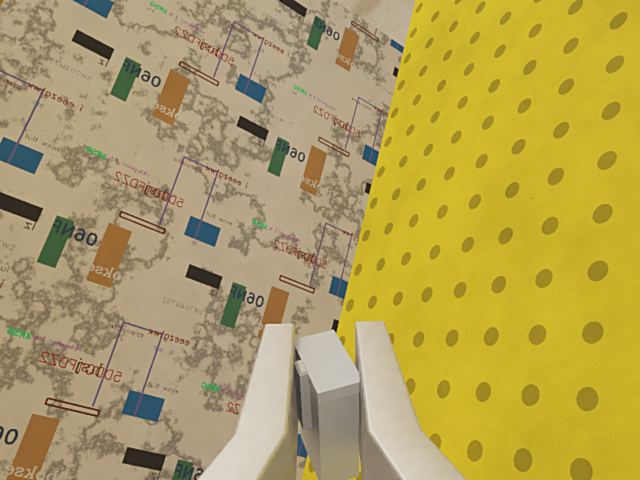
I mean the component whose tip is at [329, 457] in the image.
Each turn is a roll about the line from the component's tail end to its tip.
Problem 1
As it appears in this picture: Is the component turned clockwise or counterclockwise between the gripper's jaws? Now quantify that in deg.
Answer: Counterclockwise, 19 degrees

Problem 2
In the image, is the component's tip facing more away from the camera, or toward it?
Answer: Away
